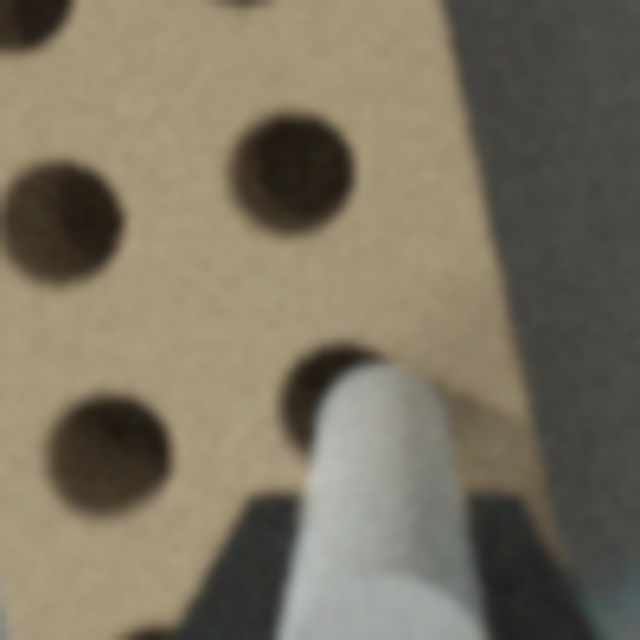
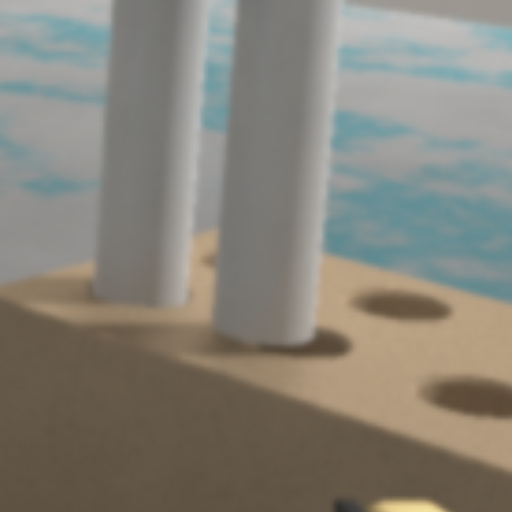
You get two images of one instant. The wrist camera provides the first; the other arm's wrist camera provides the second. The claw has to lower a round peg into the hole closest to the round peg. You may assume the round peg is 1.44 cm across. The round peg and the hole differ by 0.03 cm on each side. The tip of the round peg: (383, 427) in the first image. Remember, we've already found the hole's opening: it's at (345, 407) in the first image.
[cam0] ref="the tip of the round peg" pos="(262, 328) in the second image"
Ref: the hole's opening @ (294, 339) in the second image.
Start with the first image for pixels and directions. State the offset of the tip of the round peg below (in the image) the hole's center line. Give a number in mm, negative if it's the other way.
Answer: 2.1

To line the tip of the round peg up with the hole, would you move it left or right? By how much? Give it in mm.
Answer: 4.6 mm left
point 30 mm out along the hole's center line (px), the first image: (338, 459)
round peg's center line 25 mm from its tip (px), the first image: (383, 473)
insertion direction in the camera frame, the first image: [0.00, 0.01, 1.00]
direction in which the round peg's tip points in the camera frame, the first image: [0.00, 0.01, 1.00]
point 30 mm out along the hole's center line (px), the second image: (312, 134)
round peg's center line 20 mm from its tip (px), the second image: (273, 191)
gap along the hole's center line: 1.6 mm
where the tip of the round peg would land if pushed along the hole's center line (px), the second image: (261, 338)
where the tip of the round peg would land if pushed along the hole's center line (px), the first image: (383, 425)
